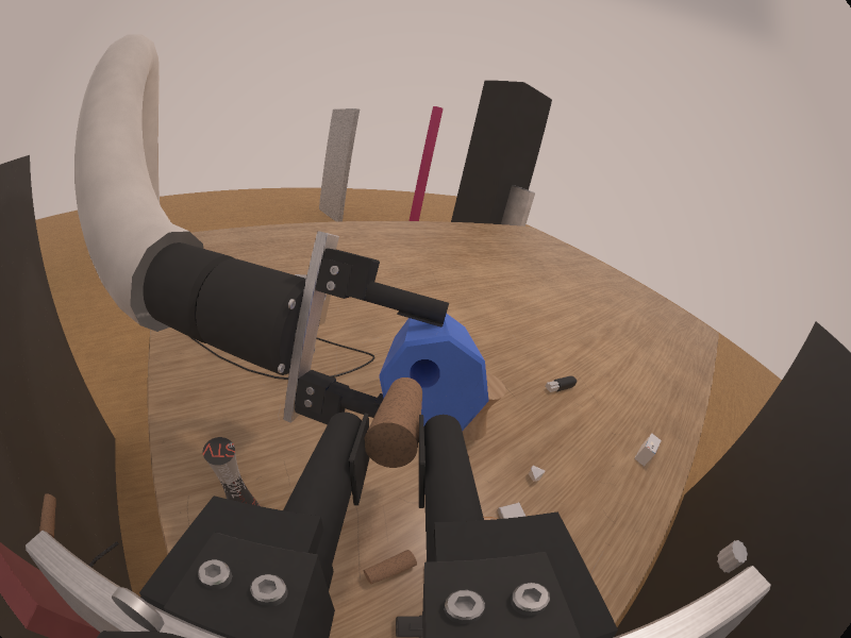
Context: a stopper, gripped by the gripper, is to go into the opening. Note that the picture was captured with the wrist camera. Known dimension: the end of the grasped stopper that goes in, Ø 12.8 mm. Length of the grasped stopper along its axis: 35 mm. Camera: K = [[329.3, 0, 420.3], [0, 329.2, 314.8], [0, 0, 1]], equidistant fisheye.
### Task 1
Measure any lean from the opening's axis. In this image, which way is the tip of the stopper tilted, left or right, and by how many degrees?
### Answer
Right, 3 degrees

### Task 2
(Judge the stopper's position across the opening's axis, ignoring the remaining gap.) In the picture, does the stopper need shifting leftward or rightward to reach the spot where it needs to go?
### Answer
It needs shifting rightward.

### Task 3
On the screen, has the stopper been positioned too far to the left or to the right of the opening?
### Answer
It has been positioned too far to the left.

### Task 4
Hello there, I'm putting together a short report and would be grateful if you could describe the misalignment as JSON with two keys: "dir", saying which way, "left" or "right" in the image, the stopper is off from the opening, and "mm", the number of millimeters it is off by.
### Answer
{"dir": "left", "mm": 7}

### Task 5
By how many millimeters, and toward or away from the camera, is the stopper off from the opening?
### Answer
3 mm toward the camera.

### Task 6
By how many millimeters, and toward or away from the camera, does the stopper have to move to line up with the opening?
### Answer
3 mm away from the camera.

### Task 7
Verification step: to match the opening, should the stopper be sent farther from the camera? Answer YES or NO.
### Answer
YES
